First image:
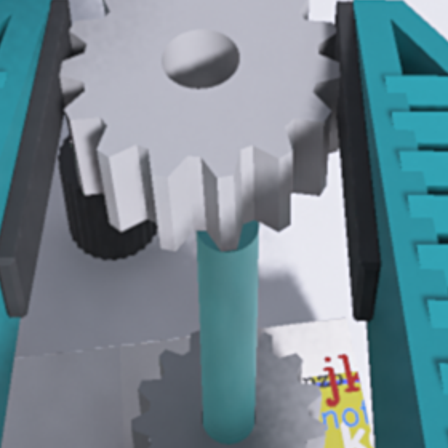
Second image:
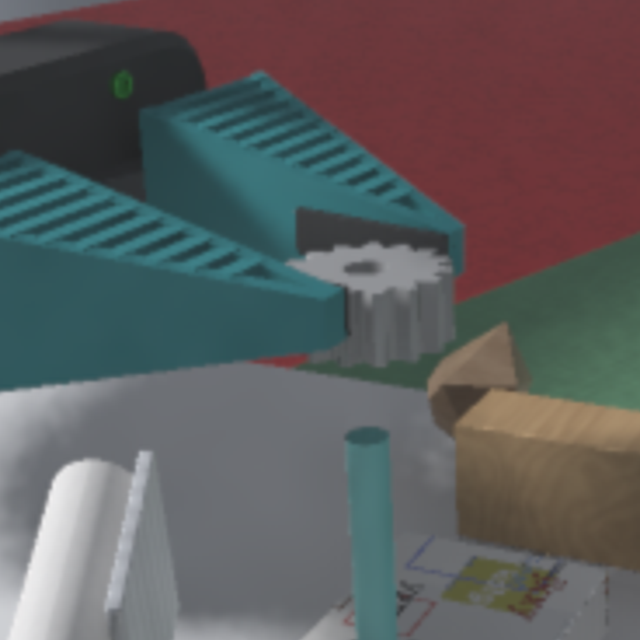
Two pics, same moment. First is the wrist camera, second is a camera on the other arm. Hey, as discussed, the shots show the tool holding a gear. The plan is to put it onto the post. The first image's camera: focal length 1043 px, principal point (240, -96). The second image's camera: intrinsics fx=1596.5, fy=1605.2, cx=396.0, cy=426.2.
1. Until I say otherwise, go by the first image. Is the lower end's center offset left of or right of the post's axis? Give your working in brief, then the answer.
Lower end at (205, 133), post at (227, 224)
Gap along the axis ≈ 16.5 mm
Pushed straight on, it lands at (208, 225)
Its miss has a component of 19.5 px left
Scale that way ≈ 8.71 px/mm
Offset = 19.5 / 8.71 = 2.2 mm
So: Left
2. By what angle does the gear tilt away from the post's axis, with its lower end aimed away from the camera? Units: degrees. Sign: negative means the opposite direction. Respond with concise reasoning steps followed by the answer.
If it were straight, the gear would be seen about 39° from end-on
It's seen about 38° from end-on
Its tail end leans 39 - 38 = 1° closer to the camera, so its lower end points farther from the camera
So: 1
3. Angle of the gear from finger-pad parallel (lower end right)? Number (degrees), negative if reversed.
1
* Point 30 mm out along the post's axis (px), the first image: (226, 43)
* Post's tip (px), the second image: (367, 435)
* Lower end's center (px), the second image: (369, 337)
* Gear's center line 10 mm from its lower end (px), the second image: (366, 278)
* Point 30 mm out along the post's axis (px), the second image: (358, 262)
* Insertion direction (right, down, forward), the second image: [0.04, 0.91, 0.41]
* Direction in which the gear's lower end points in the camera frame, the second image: [0.04, 0.92, 0.38]
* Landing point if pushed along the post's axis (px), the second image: (373, 430)
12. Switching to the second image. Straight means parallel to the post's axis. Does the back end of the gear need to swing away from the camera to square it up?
No
